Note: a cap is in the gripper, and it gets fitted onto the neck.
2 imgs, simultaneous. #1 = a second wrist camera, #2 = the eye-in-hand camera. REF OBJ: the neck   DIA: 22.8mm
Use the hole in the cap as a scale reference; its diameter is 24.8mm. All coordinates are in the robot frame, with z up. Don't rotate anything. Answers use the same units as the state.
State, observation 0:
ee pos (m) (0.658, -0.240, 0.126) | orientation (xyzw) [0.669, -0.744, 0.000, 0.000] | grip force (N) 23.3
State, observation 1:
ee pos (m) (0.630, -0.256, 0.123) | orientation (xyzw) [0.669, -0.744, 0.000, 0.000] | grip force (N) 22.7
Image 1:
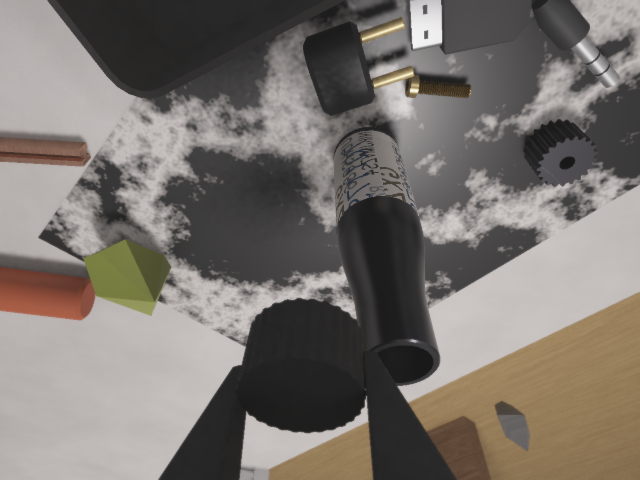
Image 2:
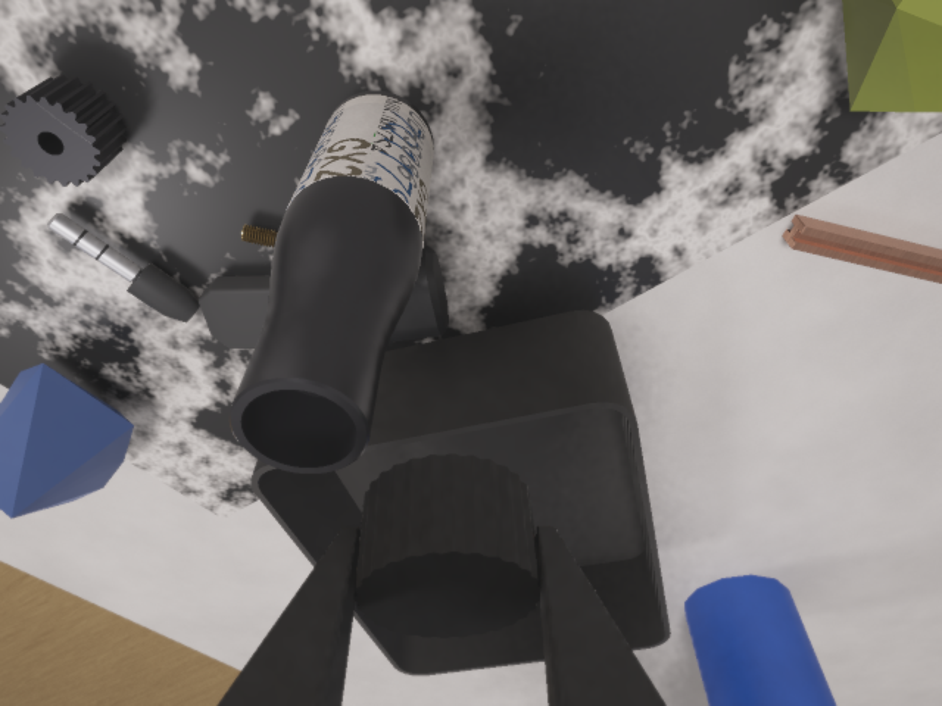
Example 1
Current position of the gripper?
(0.630, -0.256, 0.123)

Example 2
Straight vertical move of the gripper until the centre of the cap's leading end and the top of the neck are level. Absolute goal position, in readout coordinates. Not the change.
(0.630, -0.256, 0.122)

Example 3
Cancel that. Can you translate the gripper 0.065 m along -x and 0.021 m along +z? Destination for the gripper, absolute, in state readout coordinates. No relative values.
(0.565, -0.256, 0.144)

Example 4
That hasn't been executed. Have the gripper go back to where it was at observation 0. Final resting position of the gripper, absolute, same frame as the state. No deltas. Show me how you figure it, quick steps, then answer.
Now at (0.630, -0.256, 0.123)
Move by (0.028, 0.016, 0.003)
x: 0.630 + 0.028 = 0.658
y: -0.256 + 0.016 = -0.240
z: 0.123 + 0.003 = 0.126
So: (0.658, -0.240, 0.126)
